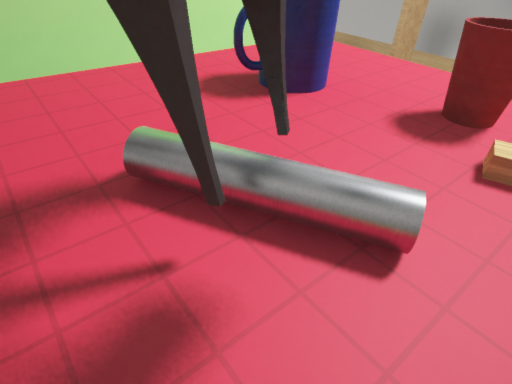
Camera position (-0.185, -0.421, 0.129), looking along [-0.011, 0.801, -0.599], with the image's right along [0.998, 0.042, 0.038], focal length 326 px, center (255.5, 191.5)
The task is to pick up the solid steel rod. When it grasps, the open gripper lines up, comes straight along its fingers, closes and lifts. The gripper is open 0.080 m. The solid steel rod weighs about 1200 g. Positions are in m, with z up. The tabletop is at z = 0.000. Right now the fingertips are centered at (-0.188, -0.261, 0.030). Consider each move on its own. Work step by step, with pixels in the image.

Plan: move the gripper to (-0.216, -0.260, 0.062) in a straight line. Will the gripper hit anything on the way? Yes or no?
Path of the gripper's tip: (256, 163) to (203, 106)
Height above the table: 0.030 m to 0.062 m
Nothing is in the way.
Answer: No

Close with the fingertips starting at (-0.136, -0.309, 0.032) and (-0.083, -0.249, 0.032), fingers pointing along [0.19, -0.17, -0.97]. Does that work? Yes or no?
Open fingertips: (365, 222) and (432, 160)
Their height above the table: 0.032 m
Way in: clear.
The fingers overlap it by 0.003 m from their tips.
They meet a corner or a slope.
That's too steep for friction to hold.
Answer: No

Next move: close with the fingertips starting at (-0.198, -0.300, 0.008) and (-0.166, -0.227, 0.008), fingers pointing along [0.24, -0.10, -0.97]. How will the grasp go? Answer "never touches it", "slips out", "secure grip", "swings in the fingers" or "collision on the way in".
Open fingertips: (230, 238) and (287, 166)
Their height above the table: 0.008 m
Way in: clear.
The fingers overlap it by 0.028 m from their tips.
Width at the pads: 0.034 m
Once gripped, the pads press on it about 5° from head-on.
Weight: about 1200 g
Center of mass: (261, 182)
The pads can hold that.
Answer: secure grip
